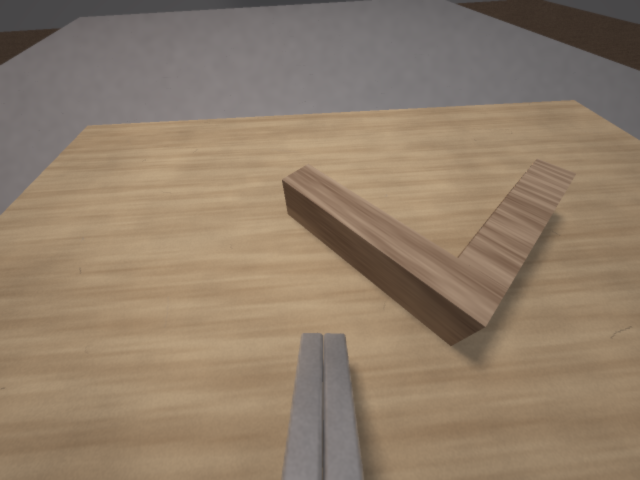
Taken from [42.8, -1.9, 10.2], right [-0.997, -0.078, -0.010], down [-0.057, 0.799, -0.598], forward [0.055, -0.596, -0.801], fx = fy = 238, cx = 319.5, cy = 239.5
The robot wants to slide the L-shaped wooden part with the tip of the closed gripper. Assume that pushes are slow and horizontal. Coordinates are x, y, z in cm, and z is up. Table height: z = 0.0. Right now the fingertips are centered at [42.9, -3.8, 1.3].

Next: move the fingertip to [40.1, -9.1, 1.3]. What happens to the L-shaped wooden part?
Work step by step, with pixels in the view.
The push goes from [323, 349] to [390, 233].
In the view, it goes mostly up.
The center of mass is at [435, 235].
The push's line passes left of the center of mass.
Pushing up, left of the center of mass, turns it clockwise.
Answer: It slides, and turns clockwise by about 10° (seen from above).
